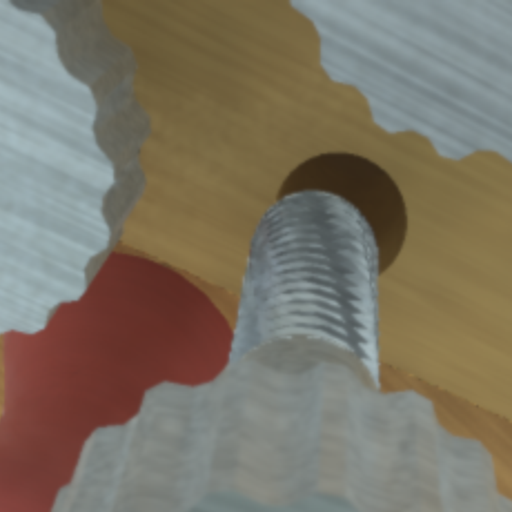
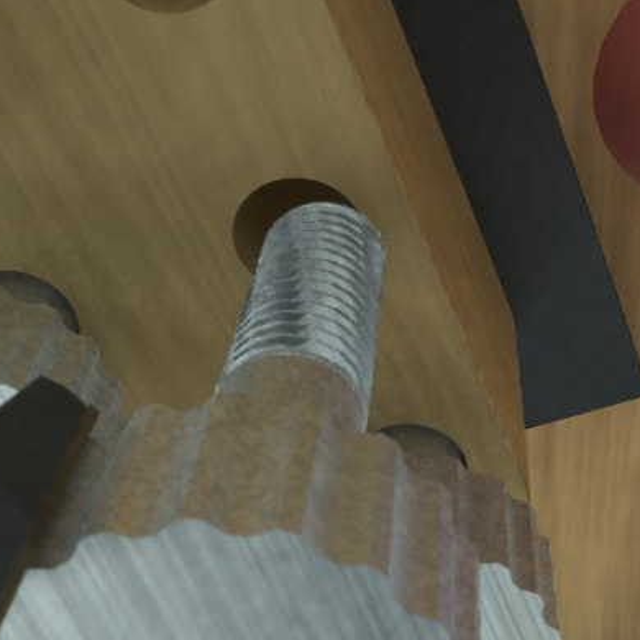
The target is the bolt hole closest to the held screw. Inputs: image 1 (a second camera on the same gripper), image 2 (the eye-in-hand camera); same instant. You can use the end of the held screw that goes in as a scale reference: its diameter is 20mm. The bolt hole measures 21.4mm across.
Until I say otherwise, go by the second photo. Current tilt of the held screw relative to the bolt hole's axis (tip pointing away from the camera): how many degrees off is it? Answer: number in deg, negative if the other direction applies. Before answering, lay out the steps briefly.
If it were straight, the held screw would be seen about 31° from end-on
It's seen about 27° from end-on
Its rear end leans 31 - 27 = 4° towards the camera, so its tip points away from the camera
=> 4

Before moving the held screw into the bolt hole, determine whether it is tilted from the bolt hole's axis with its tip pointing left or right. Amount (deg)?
2° right

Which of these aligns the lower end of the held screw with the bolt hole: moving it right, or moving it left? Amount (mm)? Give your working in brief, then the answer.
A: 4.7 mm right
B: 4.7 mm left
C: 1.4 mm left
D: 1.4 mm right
Tip at (325, 255), bolt hole at (298, 236)
Gap along the axis ≈ 4.9 mm
Pushed straight in, it lands at (327, 240)
Its miss has a component of 29.0 px right
Scale that way ≈ 6.22 px/mm
Offset = 29.0 / 6.22 = 4.7 mm
=> B
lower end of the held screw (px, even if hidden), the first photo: (313, 250)
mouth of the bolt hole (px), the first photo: (340, 221)
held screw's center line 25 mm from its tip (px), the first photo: (308, 324)
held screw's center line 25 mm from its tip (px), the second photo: (307, 333)
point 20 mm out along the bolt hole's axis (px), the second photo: (286, 303)
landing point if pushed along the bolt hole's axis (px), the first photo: (317, 238)
